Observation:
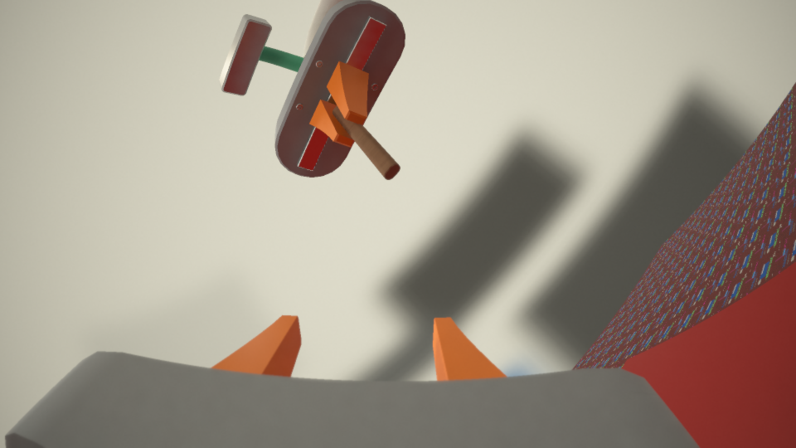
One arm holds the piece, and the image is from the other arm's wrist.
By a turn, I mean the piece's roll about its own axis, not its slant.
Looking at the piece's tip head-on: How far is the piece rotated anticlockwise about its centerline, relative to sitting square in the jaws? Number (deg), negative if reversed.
-19
